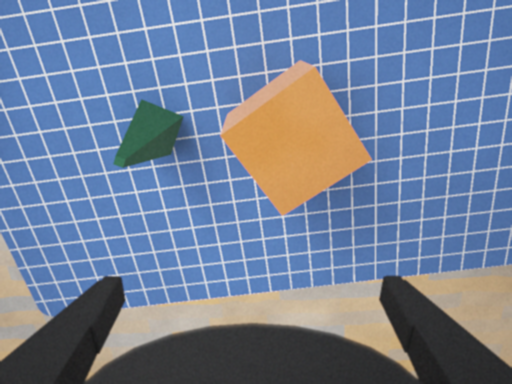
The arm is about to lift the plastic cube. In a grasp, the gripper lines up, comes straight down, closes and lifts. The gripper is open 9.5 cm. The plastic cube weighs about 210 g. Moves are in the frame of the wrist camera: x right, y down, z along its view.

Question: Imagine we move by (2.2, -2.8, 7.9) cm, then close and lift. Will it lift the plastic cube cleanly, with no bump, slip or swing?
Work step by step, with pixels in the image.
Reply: Open fingertips: (211, 205) and (369, 205)
Their height above the table: 6.5 cm
Way in: clear.
Between the pads: nothing. They close 0.3 cm short of it.
Answer: No

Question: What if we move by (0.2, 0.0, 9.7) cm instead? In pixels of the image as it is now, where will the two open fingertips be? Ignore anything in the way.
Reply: (184, 246) and (330, 246)

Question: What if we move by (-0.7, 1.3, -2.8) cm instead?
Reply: (62, 360) and (389, 359)

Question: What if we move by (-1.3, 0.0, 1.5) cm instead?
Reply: (107, 278) and (336, 277)

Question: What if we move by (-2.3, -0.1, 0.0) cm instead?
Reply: (61, 284) and (318, 284)

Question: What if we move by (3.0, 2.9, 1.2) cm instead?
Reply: (208, 351) and (442, 350)

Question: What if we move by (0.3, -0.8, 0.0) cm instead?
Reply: (131, 267) and (387, 266)

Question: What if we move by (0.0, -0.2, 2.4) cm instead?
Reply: (144, 268) and (361, 268)

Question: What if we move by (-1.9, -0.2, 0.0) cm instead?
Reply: (72, 283) and (328, 283)
